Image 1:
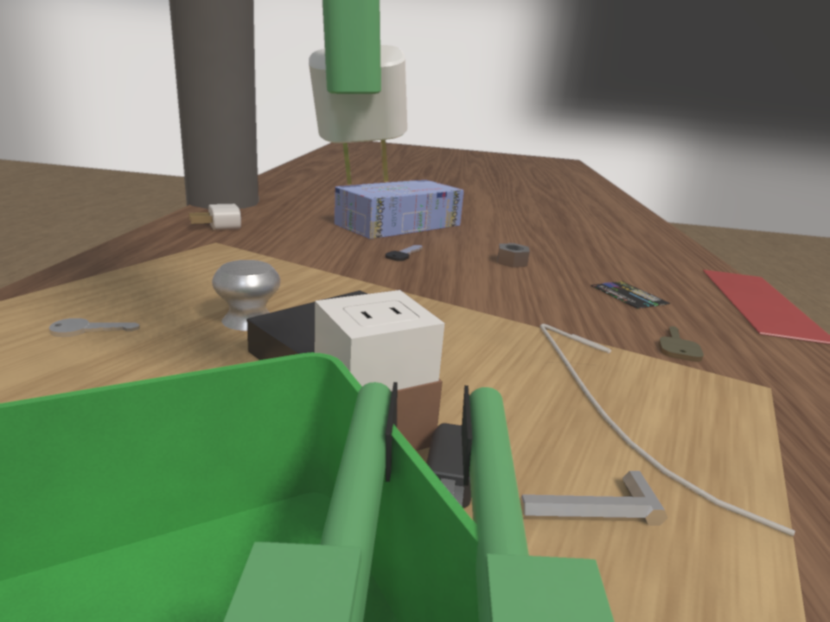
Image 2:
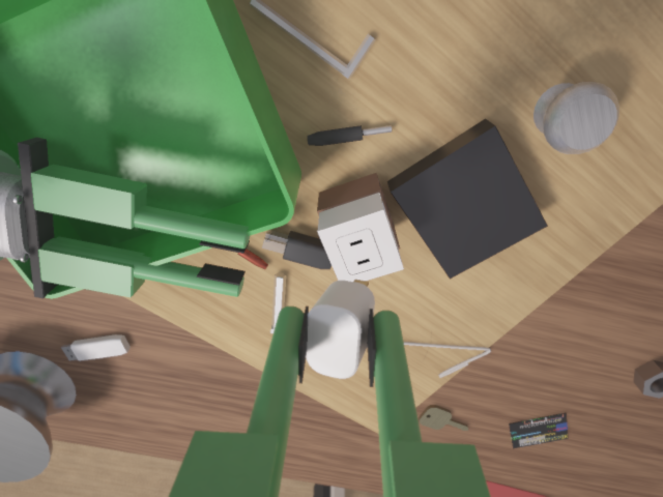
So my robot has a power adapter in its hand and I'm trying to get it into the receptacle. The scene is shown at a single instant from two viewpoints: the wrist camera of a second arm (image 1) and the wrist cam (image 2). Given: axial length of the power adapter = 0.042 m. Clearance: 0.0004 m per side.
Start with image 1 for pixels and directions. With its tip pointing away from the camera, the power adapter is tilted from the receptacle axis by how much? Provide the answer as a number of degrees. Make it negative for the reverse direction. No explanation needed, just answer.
18
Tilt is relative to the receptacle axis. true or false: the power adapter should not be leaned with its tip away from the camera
true
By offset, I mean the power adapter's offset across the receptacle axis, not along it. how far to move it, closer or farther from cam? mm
farther, 2.9 mm
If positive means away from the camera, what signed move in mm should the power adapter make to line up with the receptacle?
+2.9 mm
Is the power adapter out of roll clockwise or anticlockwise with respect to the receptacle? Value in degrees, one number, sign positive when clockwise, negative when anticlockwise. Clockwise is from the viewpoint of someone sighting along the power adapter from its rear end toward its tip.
22
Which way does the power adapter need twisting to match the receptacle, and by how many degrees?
Counterclockwise, 22°
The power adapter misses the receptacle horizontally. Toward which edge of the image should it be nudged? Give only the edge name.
right
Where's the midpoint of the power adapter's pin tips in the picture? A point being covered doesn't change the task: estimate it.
(367, 179)
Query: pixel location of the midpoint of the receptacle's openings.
(381, 312)
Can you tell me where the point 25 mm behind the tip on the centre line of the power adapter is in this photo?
(361, 109)
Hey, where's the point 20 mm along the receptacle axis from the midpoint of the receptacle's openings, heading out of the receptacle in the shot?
(383, 264)
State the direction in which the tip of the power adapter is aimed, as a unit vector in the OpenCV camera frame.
[0.02, 0.76, 0.65]
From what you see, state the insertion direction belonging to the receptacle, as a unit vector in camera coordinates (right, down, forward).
[-0.08, 0.92, 0.38]
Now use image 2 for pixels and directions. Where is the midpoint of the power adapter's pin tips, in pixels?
(360, 294)
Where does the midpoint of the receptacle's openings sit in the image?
(359, 252)
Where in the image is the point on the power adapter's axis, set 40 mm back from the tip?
(333, 341)
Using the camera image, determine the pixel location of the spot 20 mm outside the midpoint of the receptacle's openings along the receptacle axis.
(361, 271)
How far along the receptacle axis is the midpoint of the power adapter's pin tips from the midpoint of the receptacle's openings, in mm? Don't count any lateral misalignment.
52.0 mm
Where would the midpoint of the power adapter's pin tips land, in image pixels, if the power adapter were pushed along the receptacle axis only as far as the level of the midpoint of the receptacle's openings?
(356, 240)
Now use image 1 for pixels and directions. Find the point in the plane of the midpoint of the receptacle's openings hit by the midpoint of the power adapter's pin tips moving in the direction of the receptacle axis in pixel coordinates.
(361, 314)
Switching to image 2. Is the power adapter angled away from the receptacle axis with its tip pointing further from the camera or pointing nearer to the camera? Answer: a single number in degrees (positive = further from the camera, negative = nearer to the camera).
10
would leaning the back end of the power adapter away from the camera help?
yes
